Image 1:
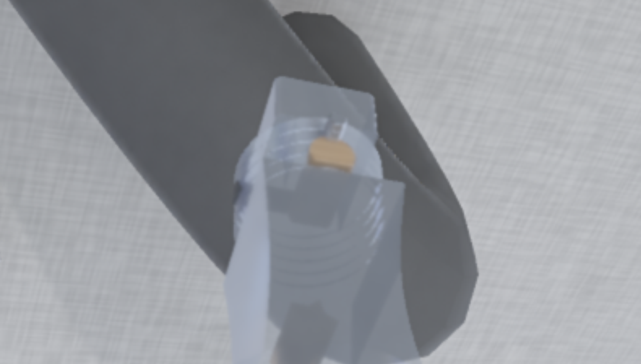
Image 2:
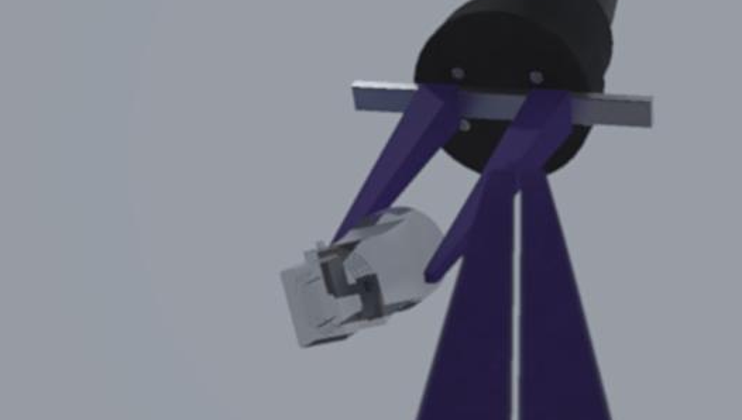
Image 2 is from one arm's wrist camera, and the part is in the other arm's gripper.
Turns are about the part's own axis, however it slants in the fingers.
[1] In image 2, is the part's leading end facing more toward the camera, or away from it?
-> toward
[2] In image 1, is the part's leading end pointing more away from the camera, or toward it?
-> away
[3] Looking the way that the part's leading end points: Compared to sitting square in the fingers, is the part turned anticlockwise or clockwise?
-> clockwise
